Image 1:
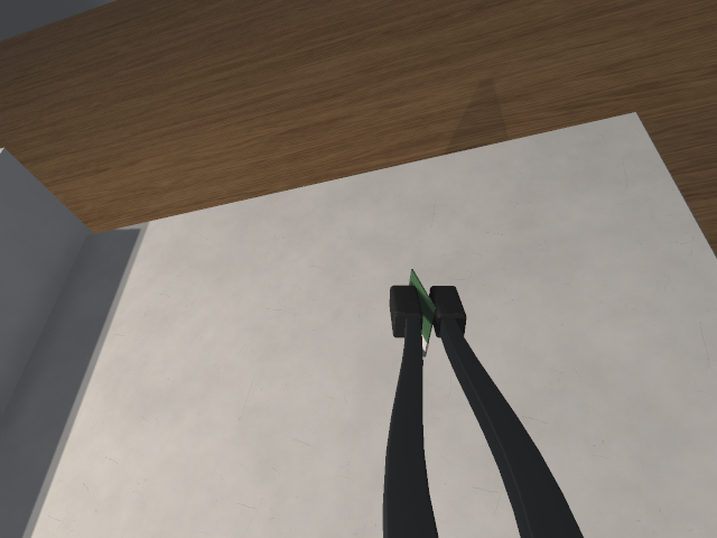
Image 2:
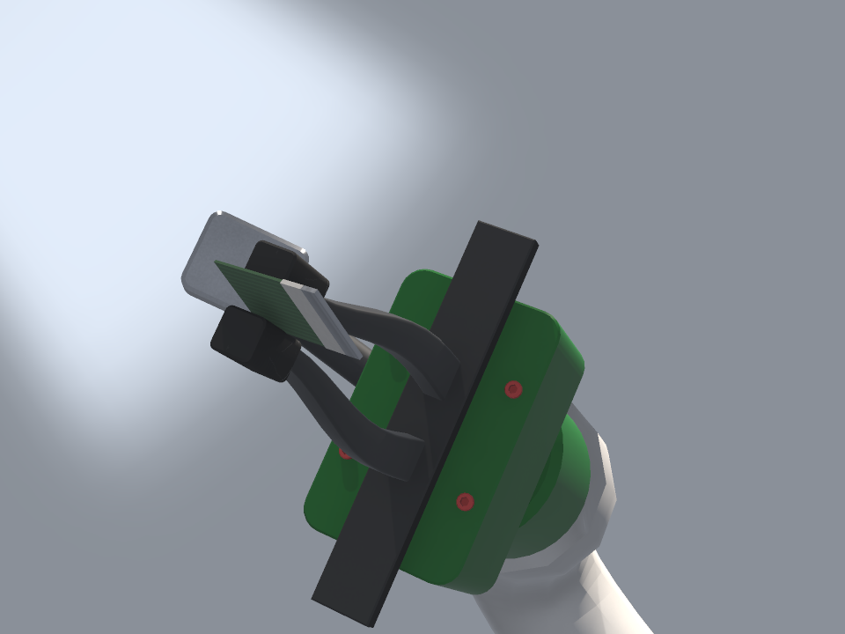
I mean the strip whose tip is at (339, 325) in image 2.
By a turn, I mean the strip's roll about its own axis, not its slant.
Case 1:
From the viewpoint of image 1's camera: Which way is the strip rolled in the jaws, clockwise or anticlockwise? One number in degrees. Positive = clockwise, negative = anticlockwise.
-21
